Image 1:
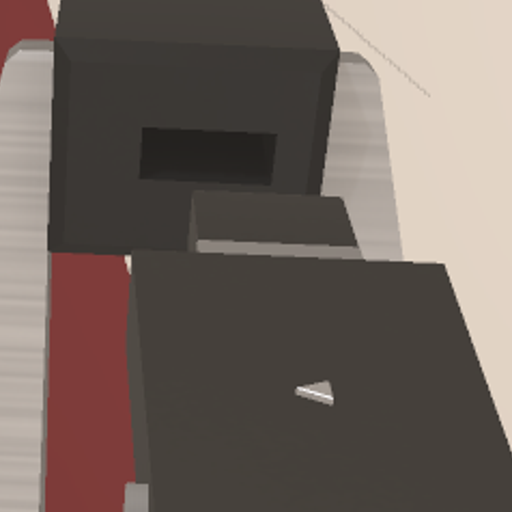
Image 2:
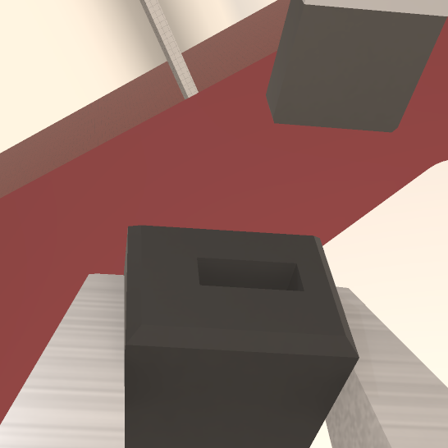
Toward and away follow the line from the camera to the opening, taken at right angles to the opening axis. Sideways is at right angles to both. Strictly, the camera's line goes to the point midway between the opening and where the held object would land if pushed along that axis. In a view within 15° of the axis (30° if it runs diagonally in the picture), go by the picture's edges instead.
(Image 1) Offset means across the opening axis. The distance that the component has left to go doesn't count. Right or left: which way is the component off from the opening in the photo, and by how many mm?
Right, 4.9 mm

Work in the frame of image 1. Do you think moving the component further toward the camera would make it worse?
Yes

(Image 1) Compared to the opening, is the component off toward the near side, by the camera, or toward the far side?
Toward the near side, 1.1 mm.

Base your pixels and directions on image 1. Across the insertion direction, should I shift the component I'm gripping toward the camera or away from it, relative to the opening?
I should shift it away from the camera.
